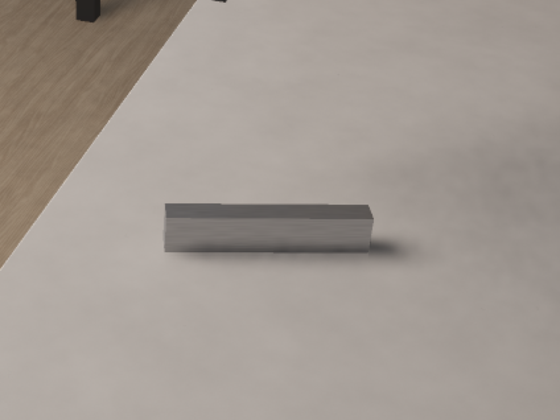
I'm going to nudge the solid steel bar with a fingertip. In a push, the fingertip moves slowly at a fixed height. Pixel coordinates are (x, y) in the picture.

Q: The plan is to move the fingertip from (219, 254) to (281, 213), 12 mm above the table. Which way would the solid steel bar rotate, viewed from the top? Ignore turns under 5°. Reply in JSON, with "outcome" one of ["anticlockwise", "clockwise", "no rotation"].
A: {"outcome": "clockwise"}
